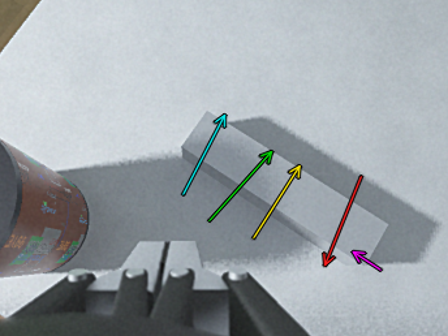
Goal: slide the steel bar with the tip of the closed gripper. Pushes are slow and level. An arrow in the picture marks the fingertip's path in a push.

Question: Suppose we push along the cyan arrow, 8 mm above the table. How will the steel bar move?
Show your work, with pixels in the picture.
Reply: The push goes from [183, 194] to [224, 115].
In the picture, it goes mostly up.
The center of mass is at [276, 188].
The push's line passes left of the center of mass.
Pushing up, left of the center of mass, turns it clockwise.
Answer: It slides, and turns clockwise by about 35° (seen from above).
